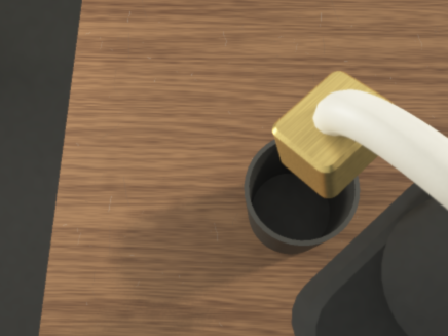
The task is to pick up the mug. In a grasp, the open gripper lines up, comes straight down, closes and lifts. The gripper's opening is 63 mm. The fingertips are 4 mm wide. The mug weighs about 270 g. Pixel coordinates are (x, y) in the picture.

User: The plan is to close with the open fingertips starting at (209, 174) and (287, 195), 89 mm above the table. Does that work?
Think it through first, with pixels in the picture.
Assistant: Way in: clear.
The fingers overlap it by 15 mm from their tips.
Width at the pads: 3 mm
Once gripped, the pads press on it head-on.
Weight: about 270 g
Center of mass: (299, 199), 45 mm horizontally from the middle of where it's gripped
The pads can hold that.
Answer: Yes
